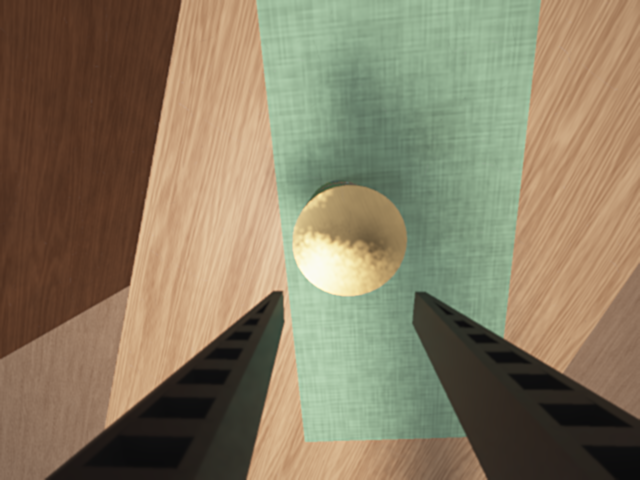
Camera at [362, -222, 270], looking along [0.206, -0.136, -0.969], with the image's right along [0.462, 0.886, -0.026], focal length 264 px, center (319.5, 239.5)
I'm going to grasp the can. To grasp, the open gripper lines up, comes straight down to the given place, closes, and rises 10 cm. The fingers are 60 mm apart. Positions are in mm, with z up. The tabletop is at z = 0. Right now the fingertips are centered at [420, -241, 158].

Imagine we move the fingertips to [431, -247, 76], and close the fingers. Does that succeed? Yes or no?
No
